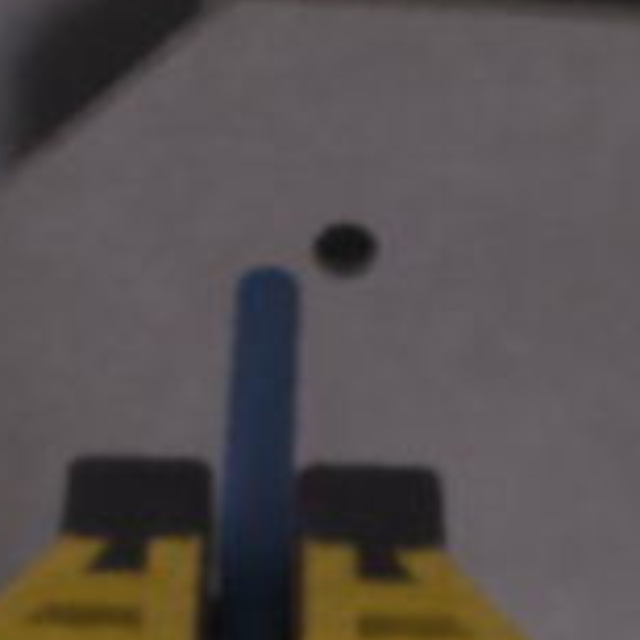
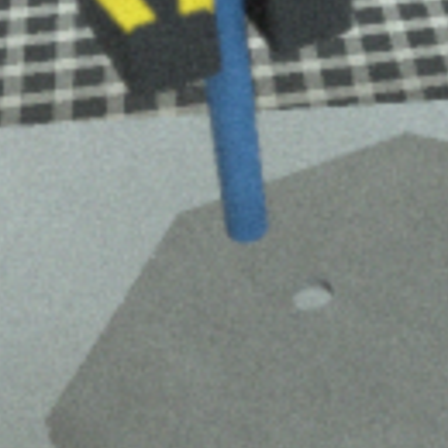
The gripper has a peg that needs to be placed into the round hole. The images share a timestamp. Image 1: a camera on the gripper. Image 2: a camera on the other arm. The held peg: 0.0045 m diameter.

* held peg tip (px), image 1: (268, 293)
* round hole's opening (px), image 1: (345, 251)
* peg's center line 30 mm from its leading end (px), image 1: (251, 594)
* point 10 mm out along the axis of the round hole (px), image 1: (345, 330)
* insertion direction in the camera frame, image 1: [0.04, -0.65, 0.76]
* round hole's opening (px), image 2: (311, 293)
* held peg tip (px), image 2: (247, 227)
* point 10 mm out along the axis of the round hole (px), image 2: (306, 233)
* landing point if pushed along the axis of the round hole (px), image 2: (255, 292)
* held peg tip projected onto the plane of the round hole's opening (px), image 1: (272, 208)

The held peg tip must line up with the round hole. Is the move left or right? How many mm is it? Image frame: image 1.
right, 5.3 mm

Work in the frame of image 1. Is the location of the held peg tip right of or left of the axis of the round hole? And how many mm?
left, 5.3 mm

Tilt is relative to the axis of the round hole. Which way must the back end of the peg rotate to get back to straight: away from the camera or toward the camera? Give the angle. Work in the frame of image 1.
Toward the camera, 2°

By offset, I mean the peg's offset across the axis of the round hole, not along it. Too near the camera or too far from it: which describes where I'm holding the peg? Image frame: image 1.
Too near the camera.

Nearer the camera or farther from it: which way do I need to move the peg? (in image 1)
Farther from it.
